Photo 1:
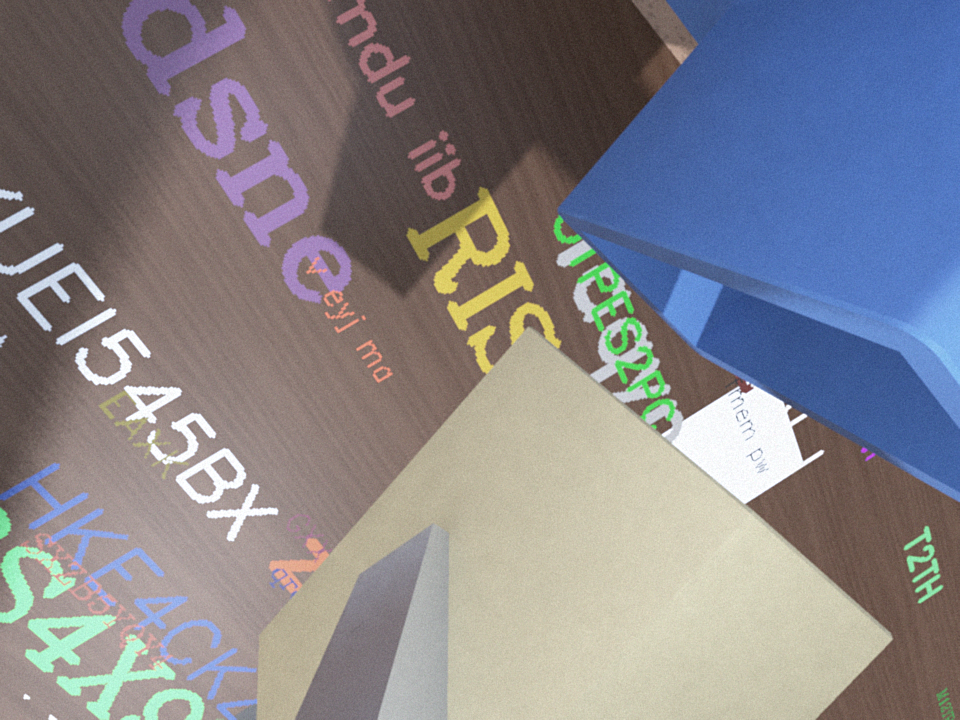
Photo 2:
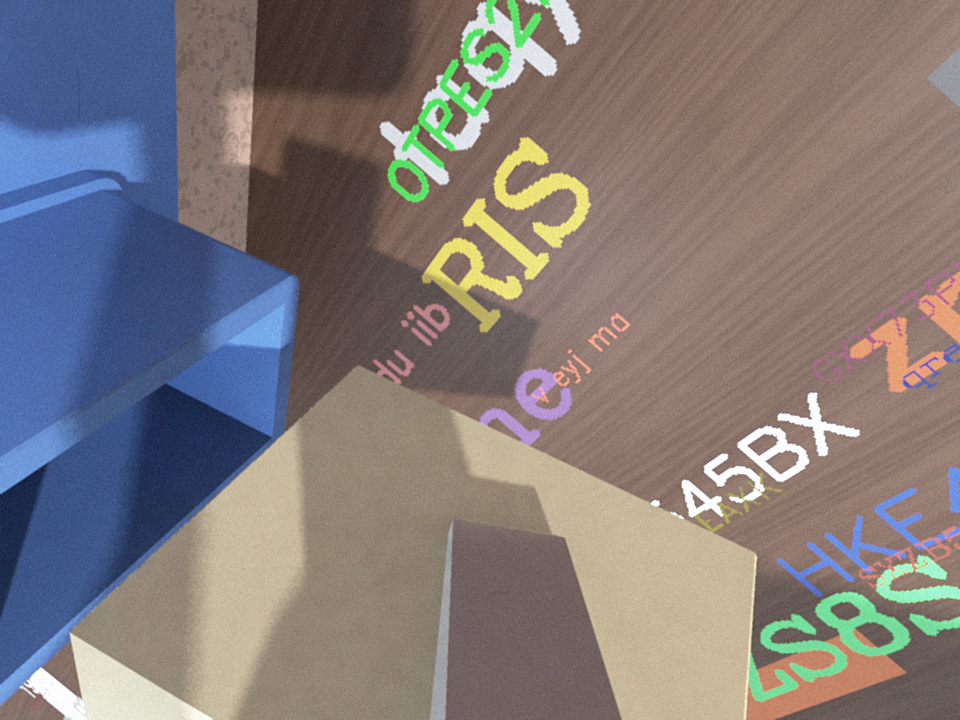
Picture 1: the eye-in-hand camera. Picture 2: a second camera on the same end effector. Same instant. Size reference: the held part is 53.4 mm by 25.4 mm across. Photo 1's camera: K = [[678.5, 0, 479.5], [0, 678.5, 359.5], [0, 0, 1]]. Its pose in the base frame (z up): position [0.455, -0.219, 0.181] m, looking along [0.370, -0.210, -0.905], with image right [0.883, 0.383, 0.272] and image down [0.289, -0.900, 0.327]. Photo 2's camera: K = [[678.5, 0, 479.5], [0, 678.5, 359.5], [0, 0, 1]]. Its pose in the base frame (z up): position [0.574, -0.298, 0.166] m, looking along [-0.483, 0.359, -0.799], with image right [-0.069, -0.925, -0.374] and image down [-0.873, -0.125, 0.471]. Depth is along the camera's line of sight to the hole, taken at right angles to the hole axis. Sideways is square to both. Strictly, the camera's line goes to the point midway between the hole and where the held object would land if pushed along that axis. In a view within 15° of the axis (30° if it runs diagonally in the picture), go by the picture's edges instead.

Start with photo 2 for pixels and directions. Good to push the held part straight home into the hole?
Yes. It's lined up and straight, so slide it straight in.

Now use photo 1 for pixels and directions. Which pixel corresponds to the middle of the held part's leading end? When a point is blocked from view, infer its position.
[671, 446]

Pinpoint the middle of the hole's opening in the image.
[757, 348]

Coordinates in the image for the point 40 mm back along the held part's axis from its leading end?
[461, 677]

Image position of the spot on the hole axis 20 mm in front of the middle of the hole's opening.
[647, 468]

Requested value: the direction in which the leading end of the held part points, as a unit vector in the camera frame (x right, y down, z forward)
[0.65, -0.75, -0.08]

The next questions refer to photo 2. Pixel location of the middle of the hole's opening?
[152, 476]

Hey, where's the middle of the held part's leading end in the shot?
[243, 528]

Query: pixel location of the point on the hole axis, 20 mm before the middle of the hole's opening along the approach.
[270, 539]

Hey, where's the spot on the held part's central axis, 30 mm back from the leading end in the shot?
[436, 633]

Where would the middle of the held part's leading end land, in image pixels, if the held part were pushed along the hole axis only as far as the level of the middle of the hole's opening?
[149, 478]

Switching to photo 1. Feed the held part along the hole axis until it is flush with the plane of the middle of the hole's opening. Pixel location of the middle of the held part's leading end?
[759, 349]

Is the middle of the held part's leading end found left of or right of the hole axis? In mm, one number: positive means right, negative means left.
+0.3

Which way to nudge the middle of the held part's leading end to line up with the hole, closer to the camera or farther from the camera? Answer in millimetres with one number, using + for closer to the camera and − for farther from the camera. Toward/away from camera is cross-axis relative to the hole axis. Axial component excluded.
-0.3
